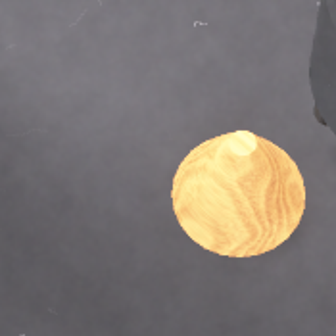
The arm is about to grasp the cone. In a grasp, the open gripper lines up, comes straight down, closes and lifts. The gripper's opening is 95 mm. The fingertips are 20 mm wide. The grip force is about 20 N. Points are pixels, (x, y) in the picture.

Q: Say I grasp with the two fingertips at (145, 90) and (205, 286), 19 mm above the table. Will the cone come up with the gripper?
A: No.
